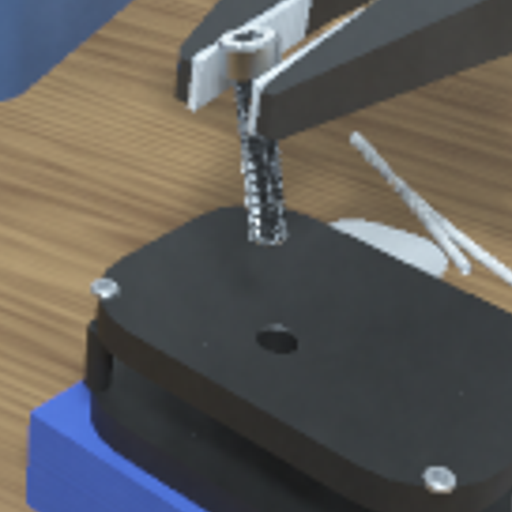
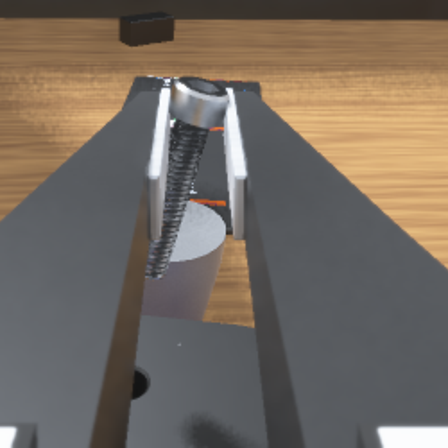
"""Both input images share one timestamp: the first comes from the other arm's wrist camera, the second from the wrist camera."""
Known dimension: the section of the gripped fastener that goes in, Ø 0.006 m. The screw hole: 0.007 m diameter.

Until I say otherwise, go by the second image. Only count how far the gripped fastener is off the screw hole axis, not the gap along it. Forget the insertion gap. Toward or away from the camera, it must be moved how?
Toward the camera
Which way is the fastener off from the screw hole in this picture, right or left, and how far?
Right, 3.4 mm
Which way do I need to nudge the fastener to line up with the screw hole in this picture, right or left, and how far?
Left, 3.4 mm
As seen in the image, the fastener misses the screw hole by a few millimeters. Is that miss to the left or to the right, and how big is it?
To the right, 3.4 mm
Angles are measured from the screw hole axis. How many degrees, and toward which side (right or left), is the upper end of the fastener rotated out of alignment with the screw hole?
14° to the right
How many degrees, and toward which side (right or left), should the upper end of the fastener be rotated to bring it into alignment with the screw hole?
14° to the left
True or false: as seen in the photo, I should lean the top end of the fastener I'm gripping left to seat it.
True
